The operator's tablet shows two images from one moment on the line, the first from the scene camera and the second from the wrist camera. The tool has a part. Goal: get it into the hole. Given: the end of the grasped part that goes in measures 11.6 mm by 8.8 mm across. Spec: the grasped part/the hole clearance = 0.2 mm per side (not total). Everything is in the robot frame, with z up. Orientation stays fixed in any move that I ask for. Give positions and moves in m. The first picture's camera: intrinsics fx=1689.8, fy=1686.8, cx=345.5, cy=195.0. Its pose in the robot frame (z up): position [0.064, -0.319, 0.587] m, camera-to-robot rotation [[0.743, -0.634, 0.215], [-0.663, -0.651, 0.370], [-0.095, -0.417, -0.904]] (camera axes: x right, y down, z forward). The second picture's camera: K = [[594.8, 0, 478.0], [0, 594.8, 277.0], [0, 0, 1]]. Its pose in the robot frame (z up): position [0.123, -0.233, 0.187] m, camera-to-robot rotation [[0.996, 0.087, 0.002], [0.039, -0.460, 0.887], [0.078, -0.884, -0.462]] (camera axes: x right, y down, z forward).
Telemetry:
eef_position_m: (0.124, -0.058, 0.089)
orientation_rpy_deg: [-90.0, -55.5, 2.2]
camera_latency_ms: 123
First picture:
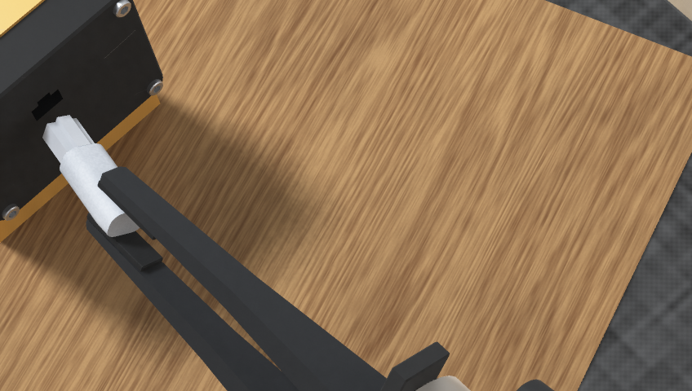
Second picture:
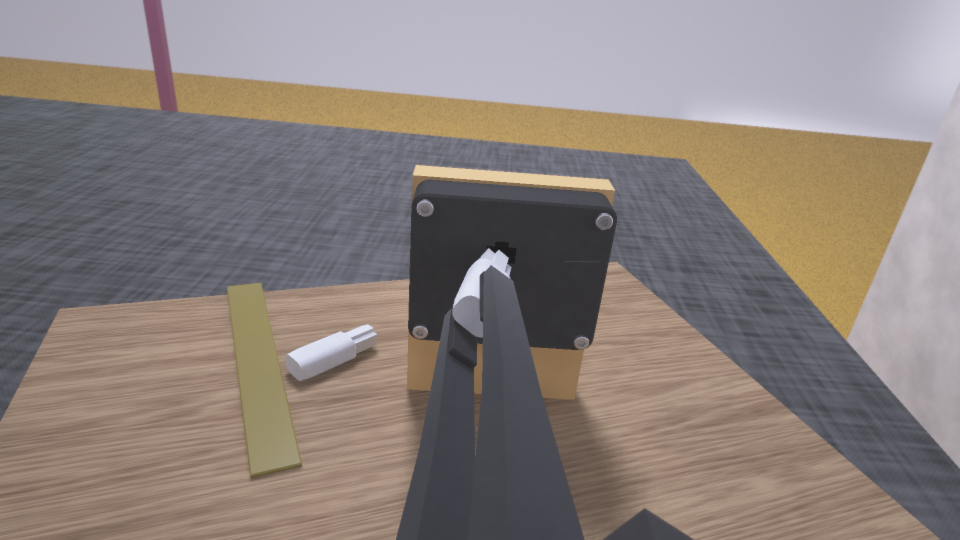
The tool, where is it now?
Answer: (0.124, -0.058, 0.089)

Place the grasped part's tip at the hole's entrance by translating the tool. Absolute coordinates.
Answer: (0.126, -0.048, 0.088)
